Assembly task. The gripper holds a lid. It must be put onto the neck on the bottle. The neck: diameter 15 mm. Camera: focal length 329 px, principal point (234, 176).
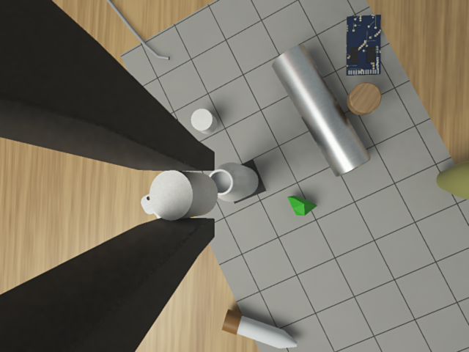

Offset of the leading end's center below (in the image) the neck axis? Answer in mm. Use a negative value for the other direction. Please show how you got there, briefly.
Leading end at (198, 194), neck at (220, 182)
Gap along the axis ≈ 39.8 mm
Pushed straight on, it lands at (216, 191)
Its miss has a component of 8.8 px toward the bottom of the picture
Scale that way ≈ 1.79 px/mm
Offset = 8.8 / 1.79 = 4.9 mm
Answer: 4.9
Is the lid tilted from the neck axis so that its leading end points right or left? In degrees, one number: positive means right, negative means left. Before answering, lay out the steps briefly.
Leading end at (198, 194)
20 mm back along its center line: (174, 194)
If it were straight, that would be at (185, 196)
The difference has a component of 11.6 px left
At about 2.54 px/mm, that's 11.6 / 2.54 = 4.6 mm
Its tail end leans asin(4.6 / 20) = 13° that way, so its leading end points right
Answer: 13
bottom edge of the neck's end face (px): (219, 195)
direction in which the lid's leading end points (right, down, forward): [0.36, 0.04, 0.93]
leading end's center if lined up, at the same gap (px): (203, 182)
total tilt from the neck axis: 13 deg
